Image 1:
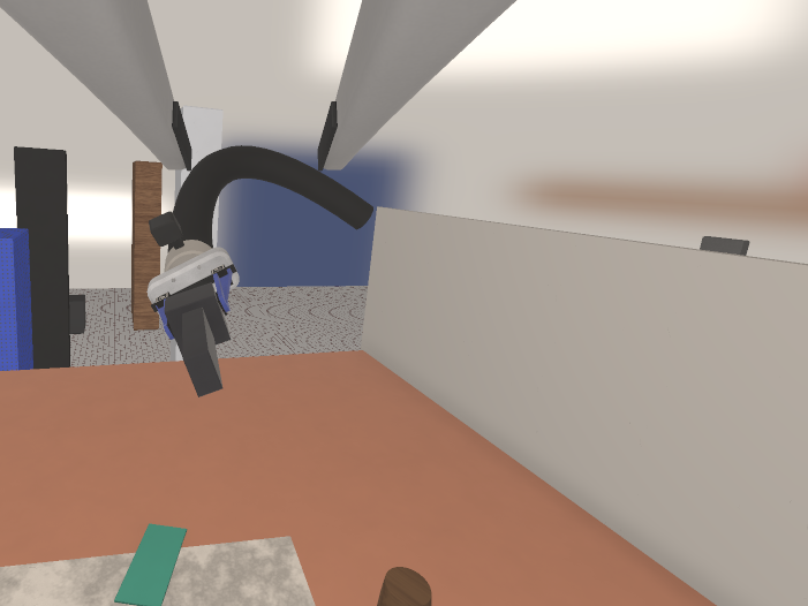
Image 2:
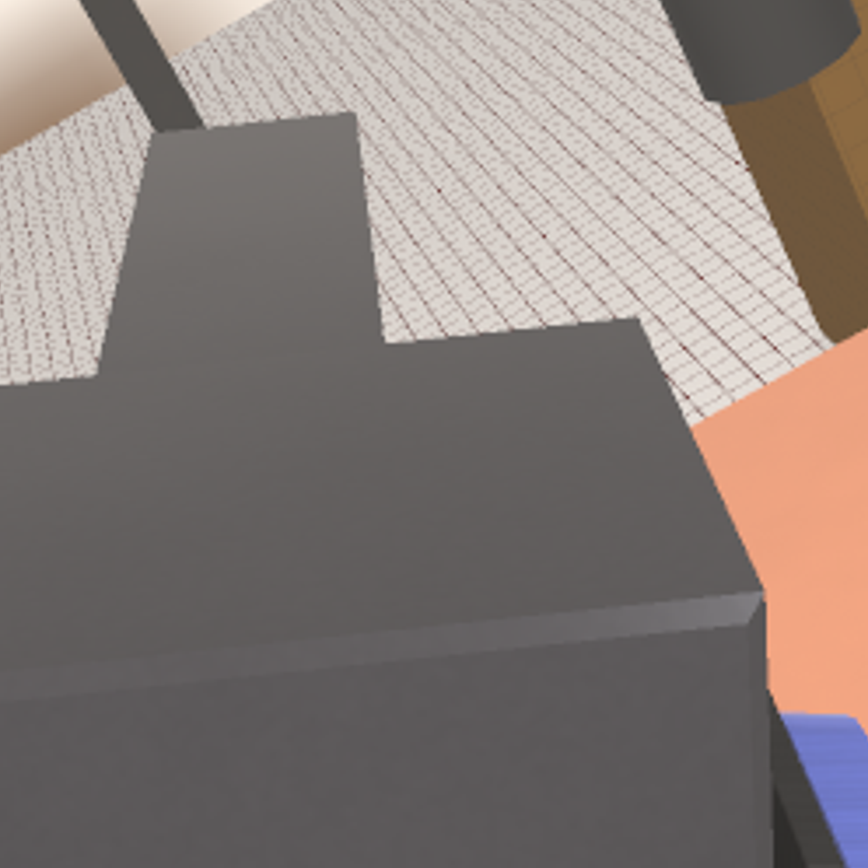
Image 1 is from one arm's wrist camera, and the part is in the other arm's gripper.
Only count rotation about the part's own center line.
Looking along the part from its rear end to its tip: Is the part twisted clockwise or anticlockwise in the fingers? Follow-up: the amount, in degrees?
anticlockwise, 8.1°
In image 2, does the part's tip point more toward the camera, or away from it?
away
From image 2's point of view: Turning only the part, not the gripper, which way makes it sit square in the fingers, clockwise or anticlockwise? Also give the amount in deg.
clockwise, 8.1°
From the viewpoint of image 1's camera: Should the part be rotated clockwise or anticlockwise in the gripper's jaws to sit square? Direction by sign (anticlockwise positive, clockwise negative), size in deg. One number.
8.1
